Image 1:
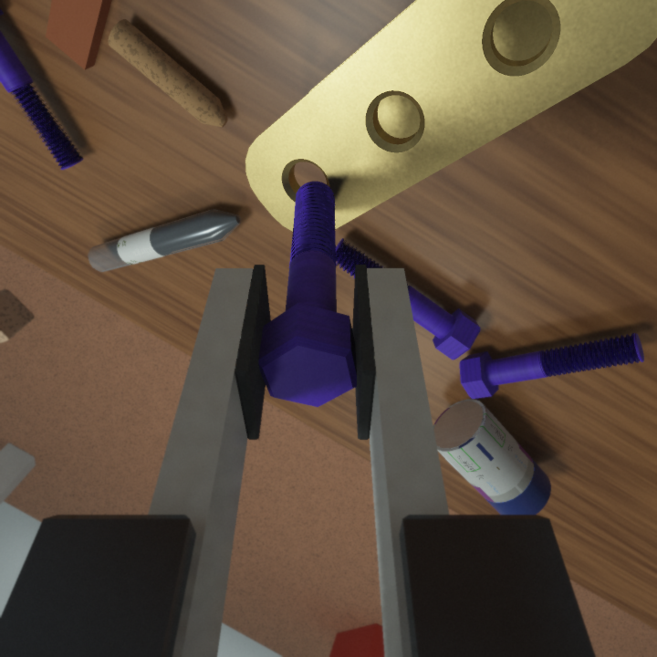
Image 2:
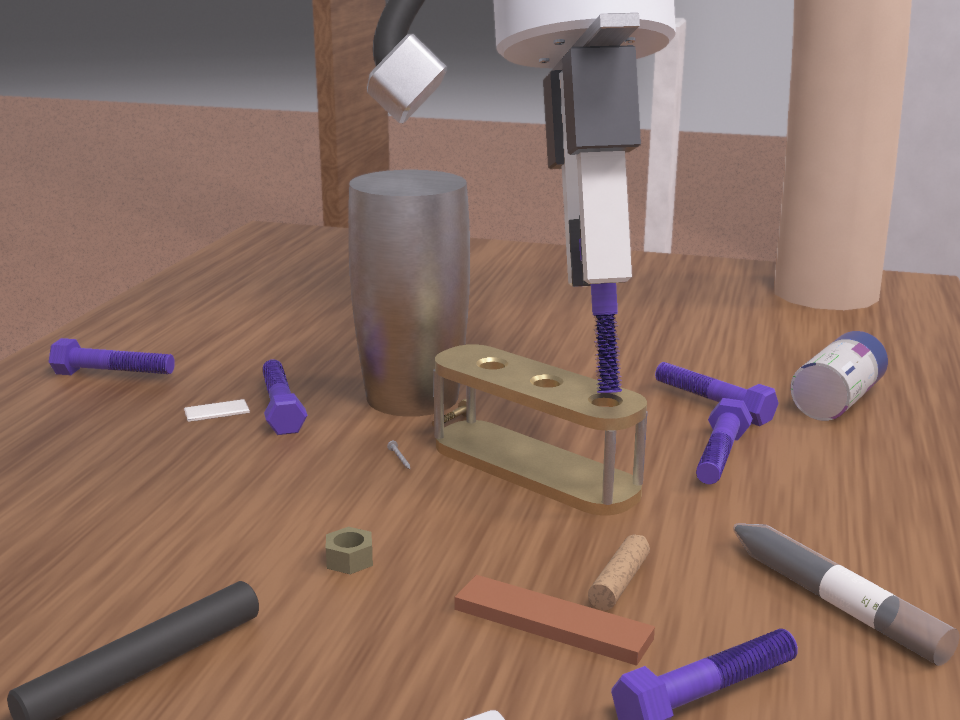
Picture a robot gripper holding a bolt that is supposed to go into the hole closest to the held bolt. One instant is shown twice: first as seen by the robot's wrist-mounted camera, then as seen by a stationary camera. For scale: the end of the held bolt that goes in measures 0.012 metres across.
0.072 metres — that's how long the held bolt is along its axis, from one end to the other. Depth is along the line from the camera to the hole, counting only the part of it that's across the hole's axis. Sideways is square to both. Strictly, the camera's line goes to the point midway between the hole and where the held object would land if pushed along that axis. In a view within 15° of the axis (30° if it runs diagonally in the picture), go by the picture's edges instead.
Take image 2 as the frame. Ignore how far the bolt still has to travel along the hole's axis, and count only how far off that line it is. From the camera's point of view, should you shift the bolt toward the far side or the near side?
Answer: The near side
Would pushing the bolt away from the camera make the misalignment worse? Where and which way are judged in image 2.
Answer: Yes
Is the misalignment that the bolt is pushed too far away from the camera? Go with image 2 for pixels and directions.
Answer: Yes
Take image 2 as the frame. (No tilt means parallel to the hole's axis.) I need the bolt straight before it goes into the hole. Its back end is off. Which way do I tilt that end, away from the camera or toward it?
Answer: Toward the camera.
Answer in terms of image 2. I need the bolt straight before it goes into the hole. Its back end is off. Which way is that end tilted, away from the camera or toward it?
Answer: Away from the camera.
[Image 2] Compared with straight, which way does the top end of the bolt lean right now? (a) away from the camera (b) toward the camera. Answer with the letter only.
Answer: a
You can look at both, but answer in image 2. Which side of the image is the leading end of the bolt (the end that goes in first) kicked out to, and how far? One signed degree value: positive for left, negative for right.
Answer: -6°
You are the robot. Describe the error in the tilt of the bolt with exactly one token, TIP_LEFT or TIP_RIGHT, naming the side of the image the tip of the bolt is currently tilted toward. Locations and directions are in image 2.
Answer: TIP_RIGHT
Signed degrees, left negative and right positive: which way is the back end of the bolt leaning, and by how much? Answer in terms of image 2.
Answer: -6°
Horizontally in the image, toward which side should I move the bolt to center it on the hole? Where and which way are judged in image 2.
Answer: The left.
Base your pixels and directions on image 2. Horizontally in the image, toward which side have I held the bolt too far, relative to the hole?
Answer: The right.
